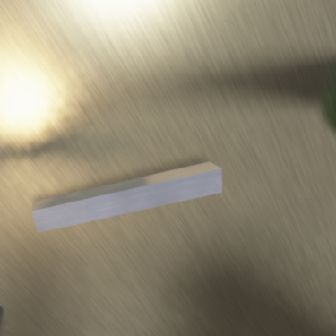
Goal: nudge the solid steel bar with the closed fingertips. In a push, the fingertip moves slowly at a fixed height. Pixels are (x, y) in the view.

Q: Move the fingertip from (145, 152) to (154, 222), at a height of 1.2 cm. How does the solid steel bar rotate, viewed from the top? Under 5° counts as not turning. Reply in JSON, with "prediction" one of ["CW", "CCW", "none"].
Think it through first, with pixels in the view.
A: In the view, it goes mostly down.
The center of mass is at (123, 197).
The push's line passes right of the center of mass.
Pushing down, right of the center of mass, turns it clockwise.
Answer: {"prediction": "CW"}
